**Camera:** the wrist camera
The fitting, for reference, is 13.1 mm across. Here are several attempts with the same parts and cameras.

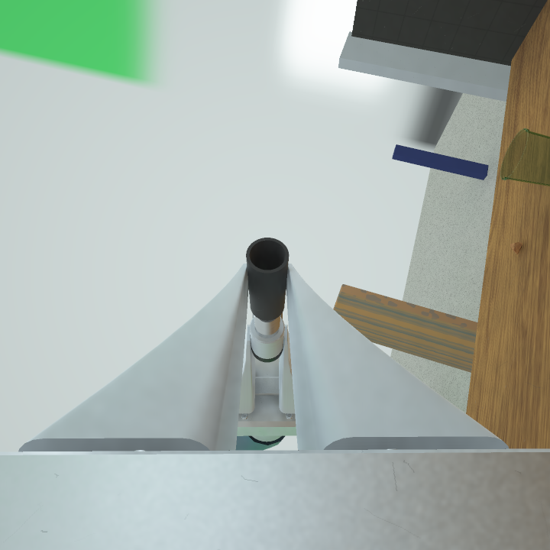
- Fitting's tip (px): x=267, y=312
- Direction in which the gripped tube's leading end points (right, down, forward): [-0.02, 0.52, 0.85]

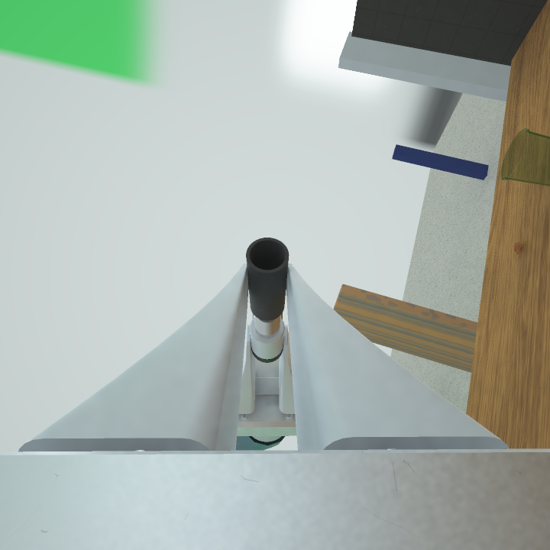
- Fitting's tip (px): x=267, y=313
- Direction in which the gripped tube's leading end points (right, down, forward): [-0.02, 0.52, 0.85]

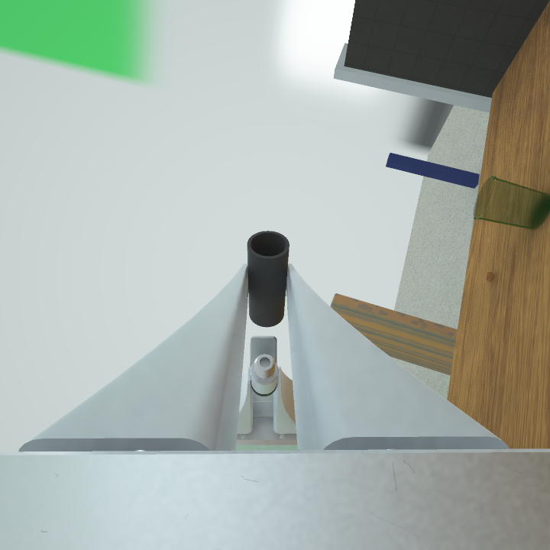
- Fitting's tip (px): x=264, y=362
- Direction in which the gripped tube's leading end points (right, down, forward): [-0.03, 0.70, 0.71]

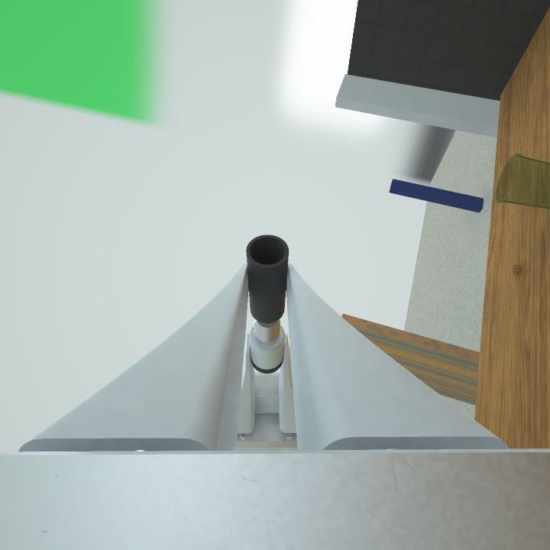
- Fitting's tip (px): x=267, y=318
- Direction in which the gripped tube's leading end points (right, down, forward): [-0.02, 0.59, 0.81]

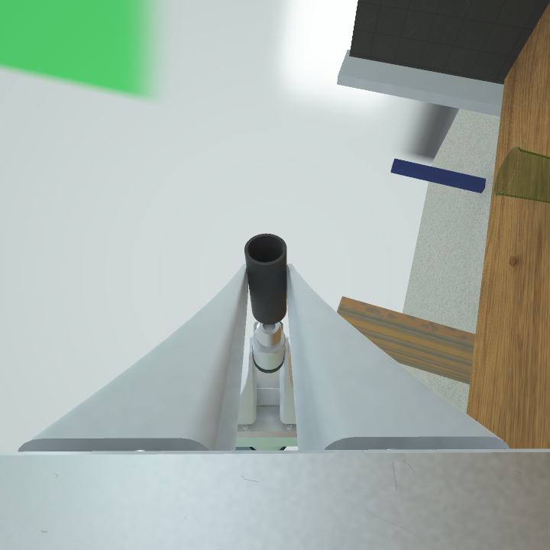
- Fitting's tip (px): x=269, y=325
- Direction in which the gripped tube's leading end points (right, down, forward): [0.02, 0.62, 0.78]

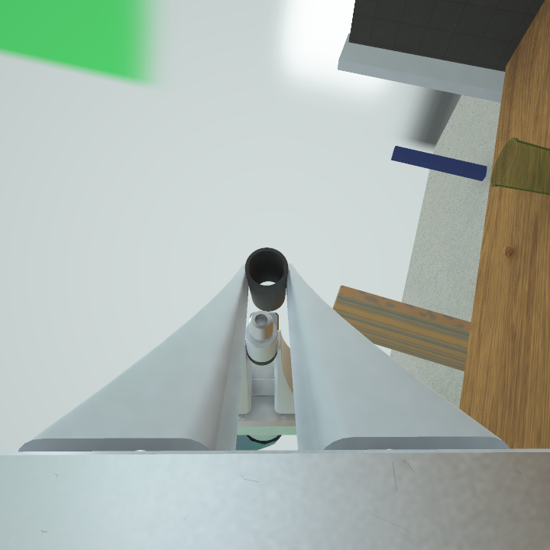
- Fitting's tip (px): x=261, y=319
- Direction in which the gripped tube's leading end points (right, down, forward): [0.00, 0.29, 0.96]

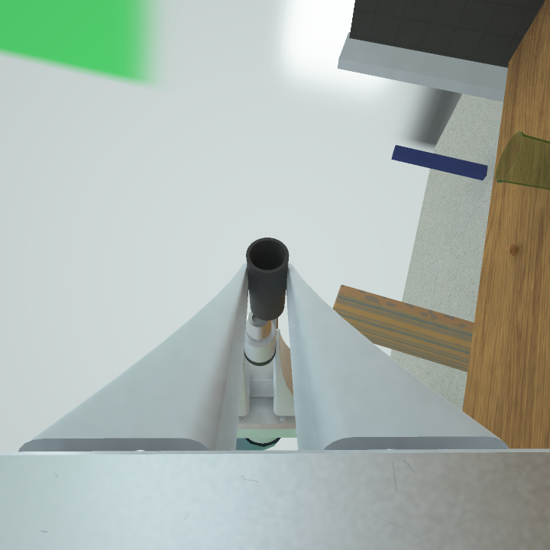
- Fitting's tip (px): x=258, y=317
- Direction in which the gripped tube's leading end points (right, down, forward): [-0.02, 0.52, 0.85]

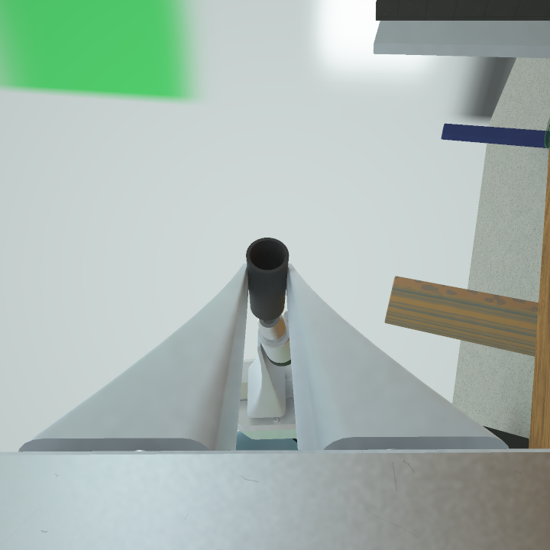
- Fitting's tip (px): x=269, y=318
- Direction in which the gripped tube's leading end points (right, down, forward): [-0.02, 0.52, 0.85]
